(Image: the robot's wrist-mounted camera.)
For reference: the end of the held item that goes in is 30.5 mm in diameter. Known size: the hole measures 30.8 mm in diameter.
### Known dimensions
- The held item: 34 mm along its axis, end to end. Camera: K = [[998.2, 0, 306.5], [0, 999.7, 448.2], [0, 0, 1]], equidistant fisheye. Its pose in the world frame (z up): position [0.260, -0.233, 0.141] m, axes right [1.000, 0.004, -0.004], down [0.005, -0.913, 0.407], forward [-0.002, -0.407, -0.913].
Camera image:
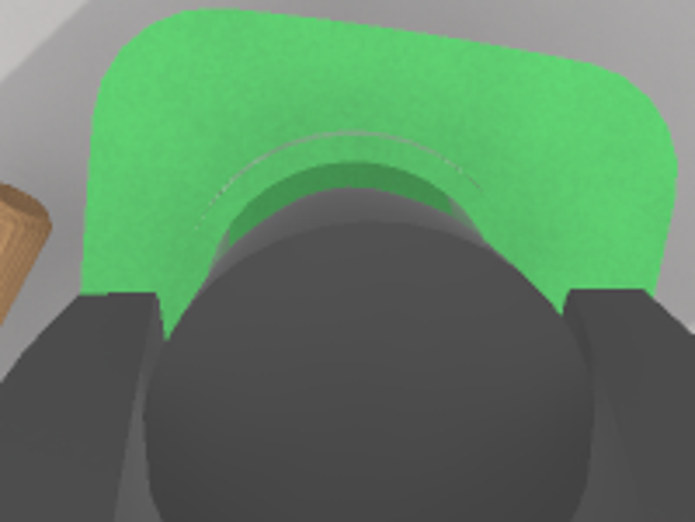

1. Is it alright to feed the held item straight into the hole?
Yes. It's lined up and straight, so slide it straight in.
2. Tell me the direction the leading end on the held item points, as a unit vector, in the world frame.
[0.00, 0.00, -1.00]
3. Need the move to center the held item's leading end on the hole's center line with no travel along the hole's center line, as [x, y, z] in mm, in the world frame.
[0.1, 0.0, 0.0]
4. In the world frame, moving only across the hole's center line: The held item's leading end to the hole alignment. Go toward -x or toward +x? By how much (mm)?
0 mm
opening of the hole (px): (352, 309)
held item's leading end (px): (352, 312)
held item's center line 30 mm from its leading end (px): (368, 426)
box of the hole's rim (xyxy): [204, 161, 499, 446]
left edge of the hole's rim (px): (206, 331)
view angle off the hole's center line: 16 deg
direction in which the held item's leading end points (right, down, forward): [0.00, -0.41, 0.91]
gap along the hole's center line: 1 mm
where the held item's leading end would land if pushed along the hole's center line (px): (352, 309)
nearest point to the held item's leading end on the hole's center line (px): (353, 313)
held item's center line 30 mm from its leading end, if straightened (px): (368, 426)
